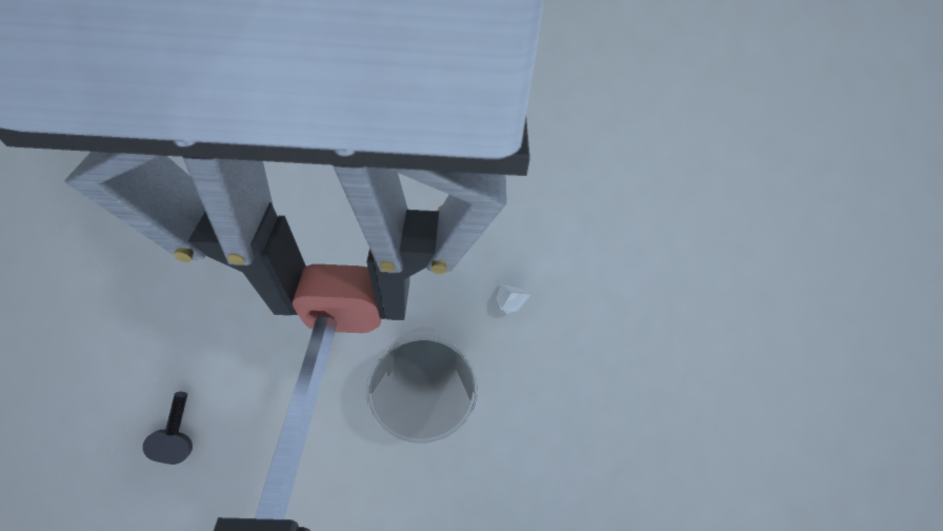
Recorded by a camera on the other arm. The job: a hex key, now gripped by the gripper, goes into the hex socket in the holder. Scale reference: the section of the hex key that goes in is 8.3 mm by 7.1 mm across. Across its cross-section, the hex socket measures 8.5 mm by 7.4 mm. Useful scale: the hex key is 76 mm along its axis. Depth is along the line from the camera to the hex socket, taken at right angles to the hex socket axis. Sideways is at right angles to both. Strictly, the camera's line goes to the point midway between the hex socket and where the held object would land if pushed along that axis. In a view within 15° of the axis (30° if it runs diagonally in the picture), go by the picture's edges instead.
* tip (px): (326, 320)
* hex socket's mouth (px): (319, 317)
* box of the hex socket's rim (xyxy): [307, 311, 331, 322]
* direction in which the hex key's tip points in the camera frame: [0.06, -0.83, 0.56]
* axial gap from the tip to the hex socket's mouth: 1.3 mm
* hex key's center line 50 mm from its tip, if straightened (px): (285, 478)
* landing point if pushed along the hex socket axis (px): (327, 317)
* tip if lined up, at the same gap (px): (319, 320)
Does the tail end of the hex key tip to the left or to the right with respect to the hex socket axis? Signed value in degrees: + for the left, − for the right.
1
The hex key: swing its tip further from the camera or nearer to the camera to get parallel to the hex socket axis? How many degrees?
further, 3°
